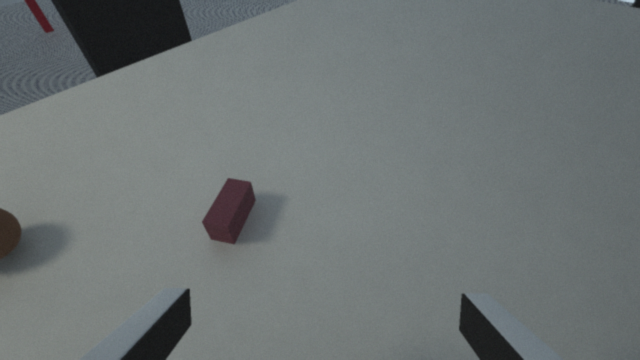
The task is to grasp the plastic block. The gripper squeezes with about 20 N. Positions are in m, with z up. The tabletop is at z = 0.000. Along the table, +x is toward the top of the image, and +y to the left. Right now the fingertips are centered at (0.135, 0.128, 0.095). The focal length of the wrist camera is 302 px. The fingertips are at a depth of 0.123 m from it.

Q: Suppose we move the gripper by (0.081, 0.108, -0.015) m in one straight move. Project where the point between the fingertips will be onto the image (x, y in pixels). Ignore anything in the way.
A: (151, 186)

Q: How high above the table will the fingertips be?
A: 0.079 m

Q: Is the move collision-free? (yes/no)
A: yes
